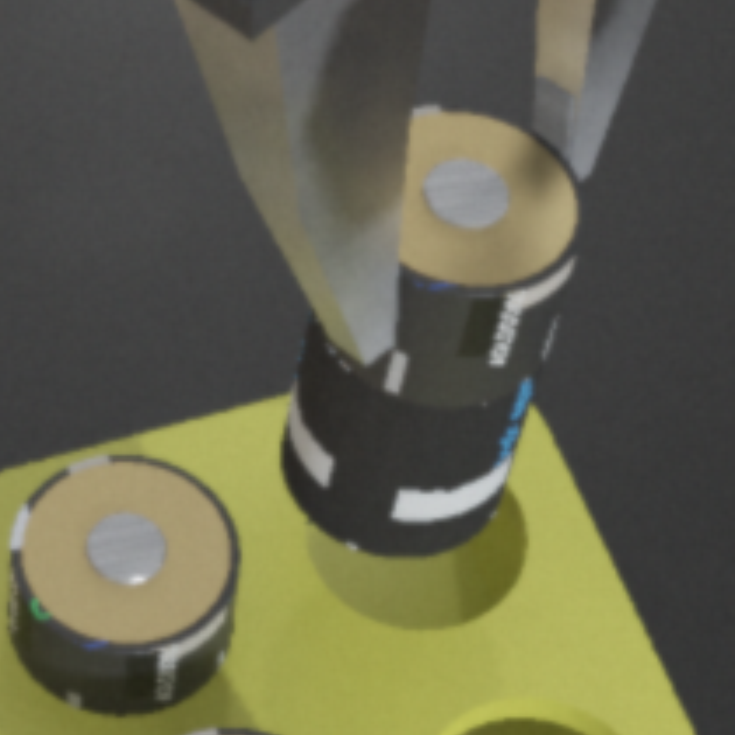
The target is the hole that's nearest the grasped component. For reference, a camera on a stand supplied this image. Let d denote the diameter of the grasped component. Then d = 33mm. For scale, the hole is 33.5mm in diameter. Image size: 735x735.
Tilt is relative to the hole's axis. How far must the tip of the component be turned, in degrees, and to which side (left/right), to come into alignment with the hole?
3 degrees, right
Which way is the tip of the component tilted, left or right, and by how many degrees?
Left, 3 degrees
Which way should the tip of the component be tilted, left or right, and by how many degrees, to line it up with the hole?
Right, 3 degrees
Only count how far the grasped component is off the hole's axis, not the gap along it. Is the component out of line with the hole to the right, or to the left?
left
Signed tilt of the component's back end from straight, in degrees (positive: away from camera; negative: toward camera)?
+5°
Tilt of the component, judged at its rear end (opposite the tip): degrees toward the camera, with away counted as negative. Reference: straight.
-5°
